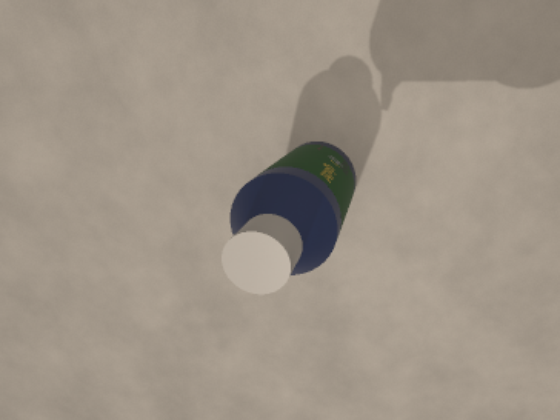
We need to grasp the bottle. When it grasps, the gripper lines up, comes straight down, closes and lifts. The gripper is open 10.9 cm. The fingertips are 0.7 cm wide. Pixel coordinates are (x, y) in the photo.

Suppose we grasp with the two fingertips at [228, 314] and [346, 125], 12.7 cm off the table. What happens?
It's held firmly, and lifts cleanly.
